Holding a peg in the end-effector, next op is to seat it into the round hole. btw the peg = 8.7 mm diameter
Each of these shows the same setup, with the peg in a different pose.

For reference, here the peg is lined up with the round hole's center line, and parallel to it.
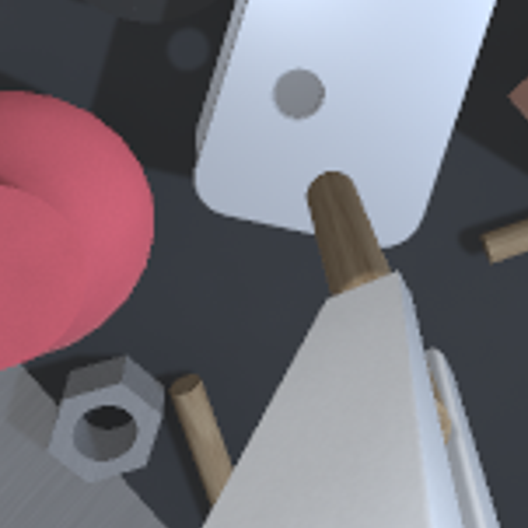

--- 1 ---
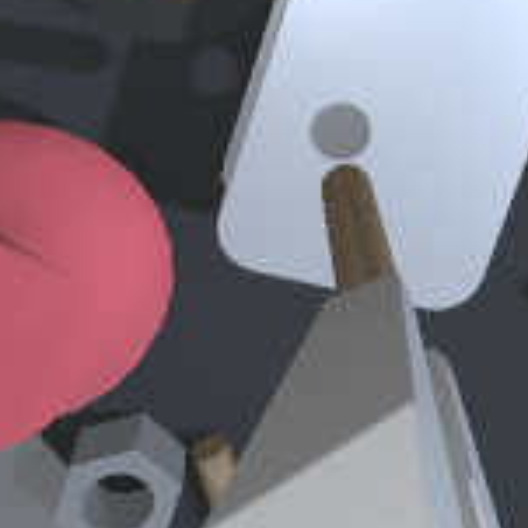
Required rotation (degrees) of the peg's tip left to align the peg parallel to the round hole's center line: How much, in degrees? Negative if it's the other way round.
0

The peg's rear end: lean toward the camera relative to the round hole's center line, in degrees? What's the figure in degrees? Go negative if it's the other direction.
0

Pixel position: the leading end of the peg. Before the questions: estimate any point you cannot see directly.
(346, 187)

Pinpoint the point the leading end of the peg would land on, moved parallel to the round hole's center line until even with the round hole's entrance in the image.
(334, 134)

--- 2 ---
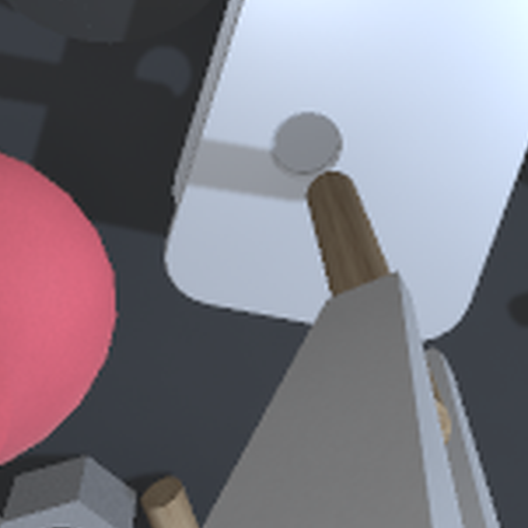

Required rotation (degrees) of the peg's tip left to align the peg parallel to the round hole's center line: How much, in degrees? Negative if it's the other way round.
-2

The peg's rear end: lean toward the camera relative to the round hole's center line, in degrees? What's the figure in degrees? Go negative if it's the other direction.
2

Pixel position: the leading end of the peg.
(331, 195)

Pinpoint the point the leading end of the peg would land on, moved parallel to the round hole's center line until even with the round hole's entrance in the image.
(328, 182)

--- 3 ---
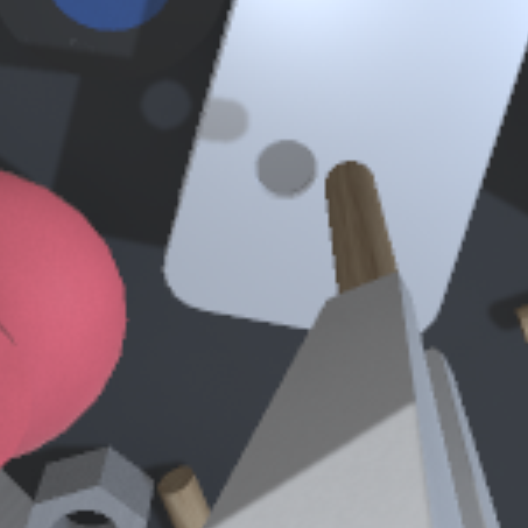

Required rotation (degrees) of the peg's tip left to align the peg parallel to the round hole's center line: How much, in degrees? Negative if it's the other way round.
0

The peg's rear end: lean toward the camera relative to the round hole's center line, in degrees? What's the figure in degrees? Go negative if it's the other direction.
0

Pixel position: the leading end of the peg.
(349, 184)

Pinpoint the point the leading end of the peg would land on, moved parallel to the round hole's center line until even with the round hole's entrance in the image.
(340, 134)

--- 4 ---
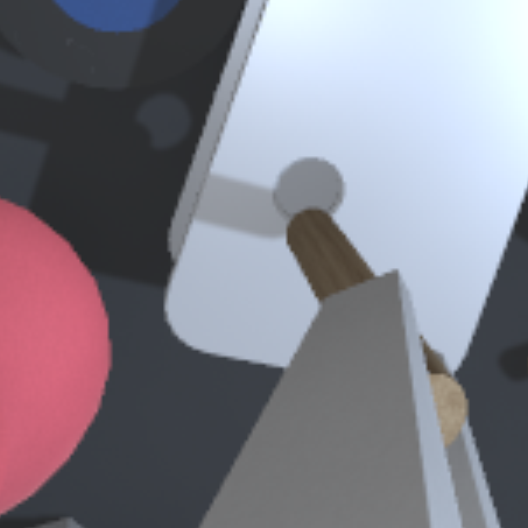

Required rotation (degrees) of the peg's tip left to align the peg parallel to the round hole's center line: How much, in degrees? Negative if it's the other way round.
-5

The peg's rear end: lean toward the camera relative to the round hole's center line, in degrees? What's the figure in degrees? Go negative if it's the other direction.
5

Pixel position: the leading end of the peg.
(311, 233)

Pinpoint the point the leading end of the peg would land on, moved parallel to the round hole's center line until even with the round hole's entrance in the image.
(307, 219)

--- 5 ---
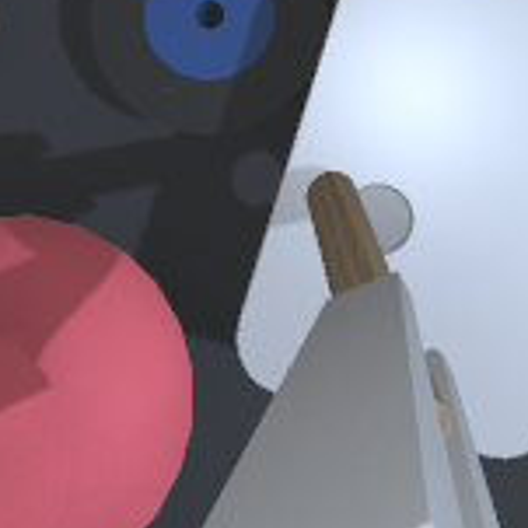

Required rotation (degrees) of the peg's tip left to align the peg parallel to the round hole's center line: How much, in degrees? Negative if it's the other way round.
-12

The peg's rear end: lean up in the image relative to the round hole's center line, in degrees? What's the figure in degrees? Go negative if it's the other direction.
-16

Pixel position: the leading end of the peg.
(331, 195)

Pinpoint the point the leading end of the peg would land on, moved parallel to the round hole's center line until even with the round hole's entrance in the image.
(332, 193)

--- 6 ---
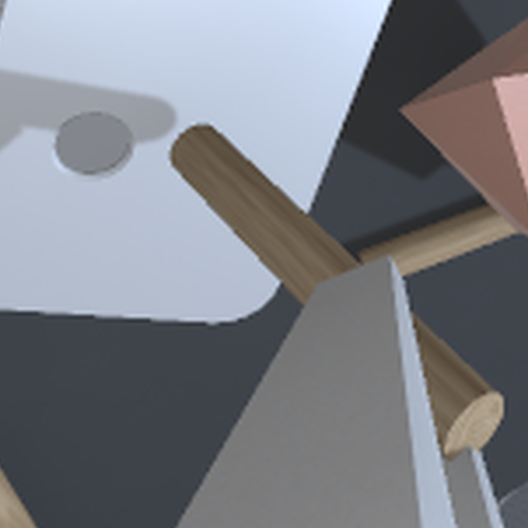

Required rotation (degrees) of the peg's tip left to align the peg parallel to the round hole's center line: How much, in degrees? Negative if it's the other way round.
-19

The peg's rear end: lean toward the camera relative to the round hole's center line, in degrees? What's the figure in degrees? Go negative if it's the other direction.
-2

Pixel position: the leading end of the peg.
(195, 149)

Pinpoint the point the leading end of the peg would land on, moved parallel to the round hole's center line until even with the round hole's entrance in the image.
(189, 122)

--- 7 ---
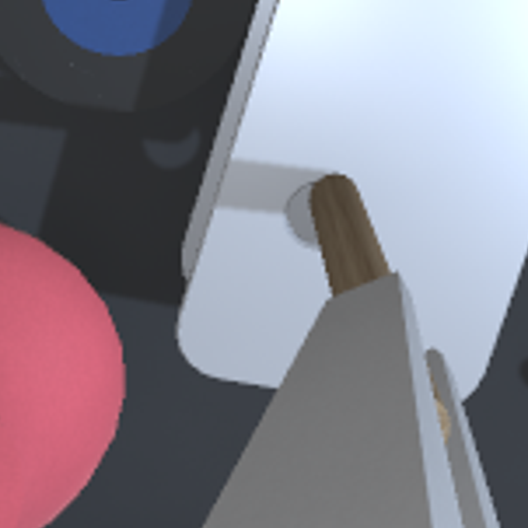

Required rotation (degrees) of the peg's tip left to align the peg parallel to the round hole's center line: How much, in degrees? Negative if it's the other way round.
0

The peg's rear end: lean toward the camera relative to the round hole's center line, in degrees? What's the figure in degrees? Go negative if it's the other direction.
1

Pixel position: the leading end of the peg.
(333, 197)

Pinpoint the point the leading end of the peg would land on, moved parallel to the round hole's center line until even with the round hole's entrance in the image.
(333, 195)
